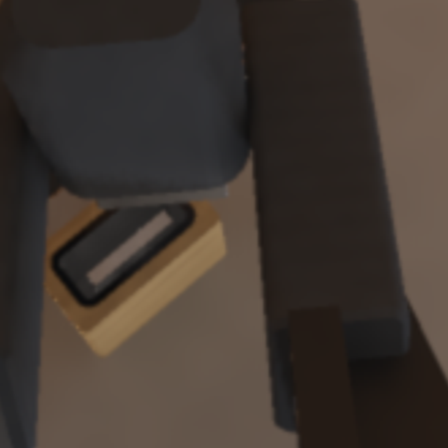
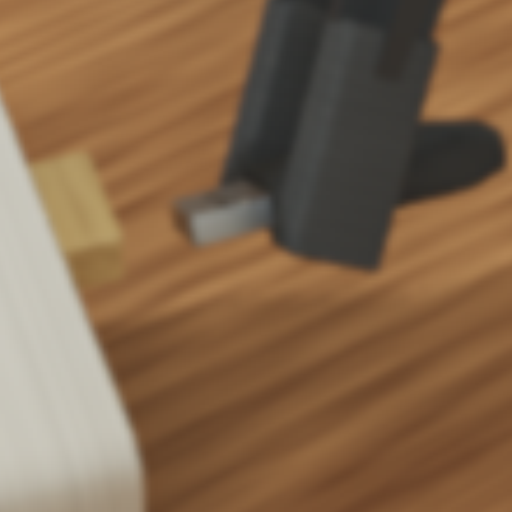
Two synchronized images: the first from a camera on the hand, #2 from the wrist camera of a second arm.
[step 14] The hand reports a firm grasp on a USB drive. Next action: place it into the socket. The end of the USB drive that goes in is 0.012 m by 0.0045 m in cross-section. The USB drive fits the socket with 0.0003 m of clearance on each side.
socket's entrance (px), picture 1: (123, 238)
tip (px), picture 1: (161, 180)
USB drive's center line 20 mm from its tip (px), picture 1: (142, 117)
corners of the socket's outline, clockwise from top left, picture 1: (57, 261), (157, 178), (189, 216), (88, 300)
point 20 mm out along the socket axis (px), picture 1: (99, 185)
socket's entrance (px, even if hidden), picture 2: (104, 214)
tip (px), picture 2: (181, 223)
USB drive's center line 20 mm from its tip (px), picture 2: (313, 189)
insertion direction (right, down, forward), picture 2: [-0.95, 0.25, -0.17]
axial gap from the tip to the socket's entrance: 9.7 mm
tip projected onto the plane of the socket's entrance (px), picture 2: (116, 240)
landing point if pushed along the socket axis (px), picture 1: (169, 206)
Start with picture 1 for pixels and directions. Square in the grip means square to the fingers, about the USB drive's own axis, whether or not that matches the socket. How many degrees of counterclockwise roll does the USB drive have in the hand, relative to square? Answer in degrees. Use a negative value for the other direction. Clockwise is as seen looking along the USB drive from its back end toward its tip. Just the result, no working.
0
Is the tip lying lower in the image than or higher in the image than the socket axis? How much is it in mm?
3.2 mm higher
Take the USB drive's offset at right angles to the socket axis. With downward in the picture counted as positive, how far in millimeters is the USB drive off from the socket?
-3.2 mm
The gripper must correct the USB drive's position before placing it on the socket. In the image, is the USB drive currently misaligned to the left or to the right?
To the right
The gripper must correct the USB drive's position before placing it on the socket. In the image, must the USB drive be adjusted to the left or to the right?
To the left
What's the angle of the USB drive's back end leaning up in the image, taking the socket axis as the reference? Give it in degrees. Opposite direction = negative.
0
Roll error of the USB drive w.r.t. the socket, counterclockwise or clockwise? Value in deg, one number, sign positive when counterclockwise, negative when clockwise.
-36
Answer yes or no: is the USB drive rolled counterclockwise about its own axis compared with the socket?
no
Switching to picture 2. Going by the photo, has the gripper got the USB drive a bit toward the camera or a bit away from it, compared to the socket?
A bit toward the camera, 3.8 mm.
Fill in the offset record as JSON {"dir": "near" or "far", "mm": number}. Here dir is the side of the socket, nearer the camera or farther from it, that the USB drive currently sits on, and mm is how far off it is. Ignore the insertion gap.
{"dir": "near", "mm": 3.8}
